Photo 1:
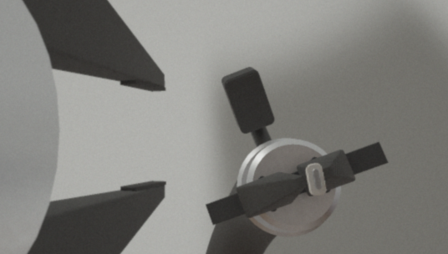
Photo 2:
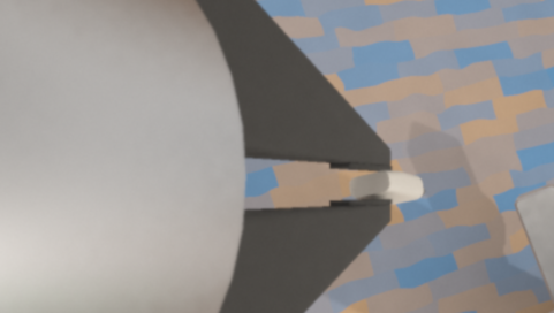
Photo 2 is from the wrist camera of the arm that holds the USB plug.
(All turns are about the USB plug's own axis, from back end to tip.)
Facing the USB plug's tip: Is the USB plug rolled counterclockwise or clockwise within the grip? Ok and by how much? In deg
11° clockwise

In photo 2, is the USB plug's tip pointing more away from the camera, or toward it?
away

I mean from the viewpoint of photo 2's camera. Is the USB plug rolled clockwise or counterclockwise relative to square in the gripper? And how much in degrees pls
11° counterclockwise
